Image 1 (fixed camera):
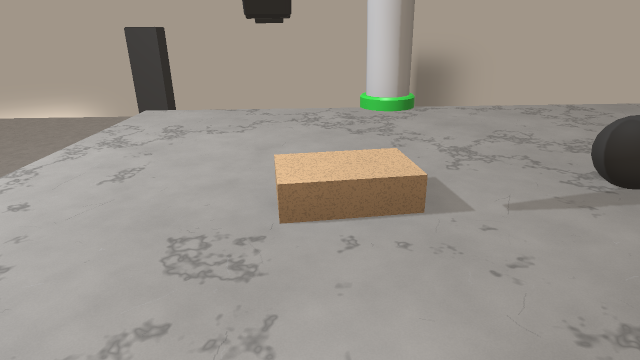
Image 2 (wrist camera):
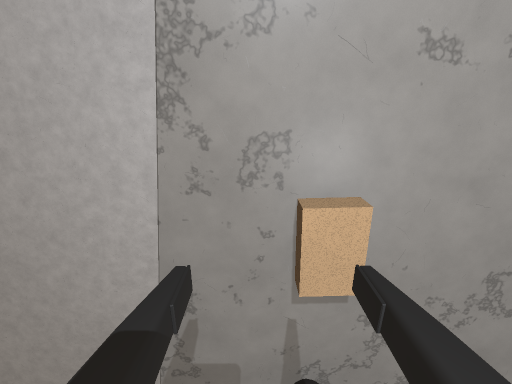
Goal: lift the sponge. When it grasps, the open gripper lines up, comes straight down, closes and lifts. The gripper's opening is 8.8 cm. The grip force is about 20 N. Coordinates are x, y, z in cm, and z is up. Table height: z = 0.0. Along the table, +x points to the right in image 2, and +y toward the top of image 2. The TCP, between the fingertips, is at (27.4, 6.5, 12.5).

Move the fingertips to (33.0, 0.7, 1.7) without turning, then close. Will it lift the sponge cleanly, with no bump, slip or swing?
No

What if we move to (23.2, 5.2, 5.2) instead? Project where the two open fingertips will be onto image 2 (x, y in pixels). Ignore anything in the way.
(165, 233) and (267, 233)

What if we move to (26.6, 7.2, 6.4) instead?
(199, 217) and (312, 217)
